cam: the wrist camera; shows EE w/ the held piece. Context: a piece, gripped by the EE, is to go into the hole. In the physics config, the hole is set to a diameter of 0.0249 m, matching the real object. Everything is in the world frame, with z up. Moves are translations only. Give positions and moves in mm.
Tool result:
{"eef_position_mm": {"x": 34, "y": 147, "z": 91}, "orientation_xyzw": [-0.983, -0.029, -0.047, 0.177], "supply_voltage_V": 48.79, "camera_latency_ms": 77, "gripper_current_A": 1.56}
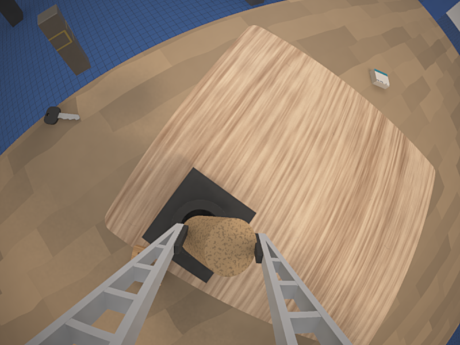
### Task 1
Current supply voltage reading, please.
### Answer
48.79 V
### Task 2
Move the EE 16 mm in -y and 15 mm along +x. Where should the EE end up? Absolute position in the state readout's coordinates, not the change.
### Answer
{"x": 49, "y": 131, "z": 91}
